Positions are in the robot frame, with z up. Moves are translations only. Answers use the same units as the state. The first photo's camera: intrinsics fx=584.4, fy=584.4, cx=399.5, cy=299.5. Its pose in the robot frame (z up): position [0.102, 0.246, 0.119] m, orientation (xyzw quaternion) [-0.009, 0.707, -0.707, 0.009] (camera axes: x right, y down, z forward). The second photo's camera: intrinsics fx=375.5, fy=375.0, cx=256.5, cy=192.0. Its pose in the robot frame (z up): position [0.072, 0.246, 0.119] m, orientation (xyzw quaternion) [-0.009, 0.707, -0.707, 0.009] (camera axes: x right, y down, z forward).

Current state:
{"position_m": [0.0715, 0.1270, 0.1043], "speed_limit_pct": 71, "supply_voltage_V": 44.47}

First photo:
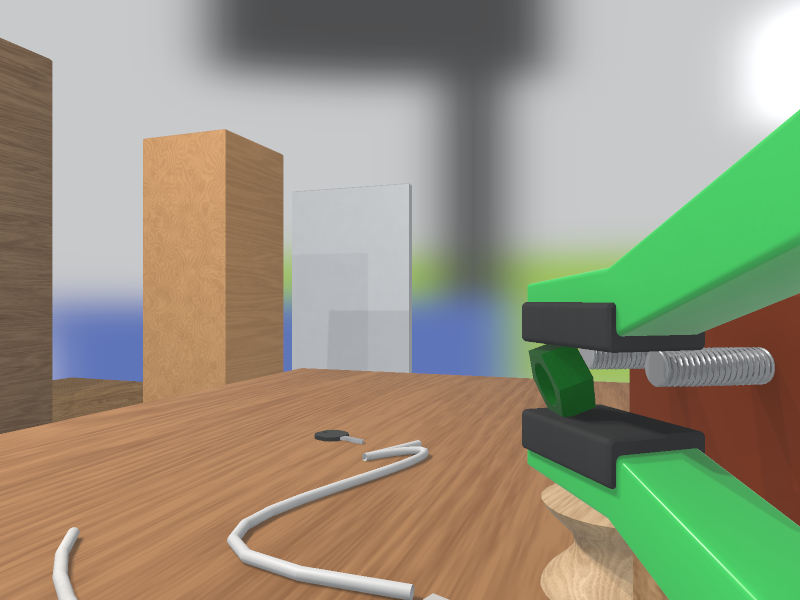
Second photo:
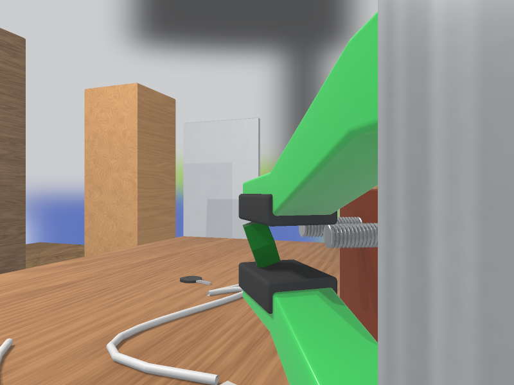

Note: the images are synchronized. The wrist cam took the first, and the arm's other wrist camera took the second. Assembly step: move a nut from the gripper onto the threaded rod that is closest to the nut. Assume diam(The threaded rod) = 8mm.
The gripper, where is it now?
[0.0715, 0.1270, 0.1043]
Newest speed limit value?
71%
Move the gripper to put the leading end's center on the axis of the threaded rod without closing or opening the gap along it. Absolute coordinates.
[0.0722, 0.1231, 0.1043]
